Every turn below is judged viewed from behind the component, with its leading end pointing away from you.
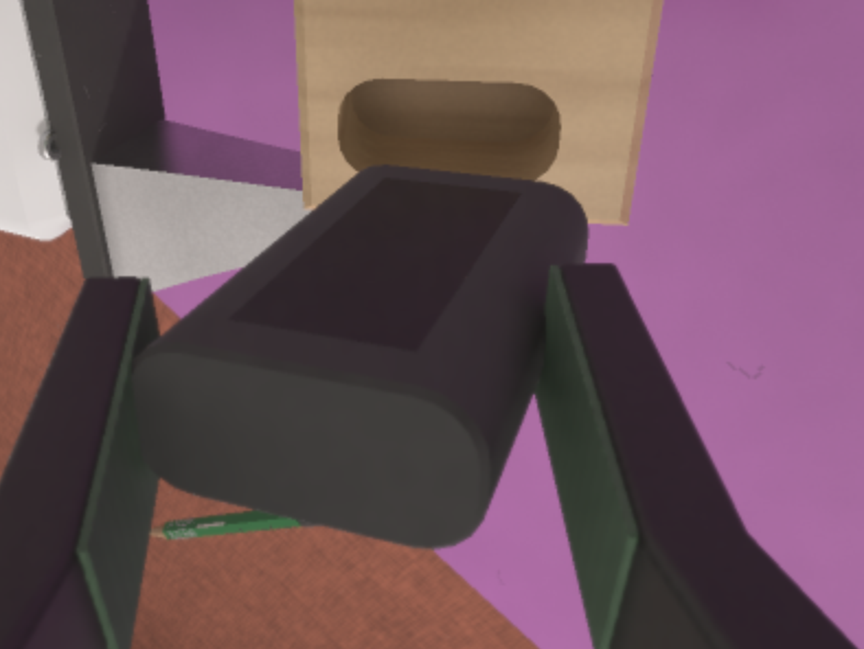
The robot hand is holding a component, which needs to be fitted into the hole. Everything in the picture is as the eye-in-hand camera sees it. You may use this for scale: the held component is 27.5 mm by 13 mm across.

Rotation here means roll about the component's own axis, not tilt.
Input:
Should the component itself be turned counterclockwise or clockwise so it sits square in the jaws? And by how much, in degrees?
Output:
2° counterclockwise

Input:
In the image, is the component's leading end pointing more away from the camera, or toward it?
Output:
away
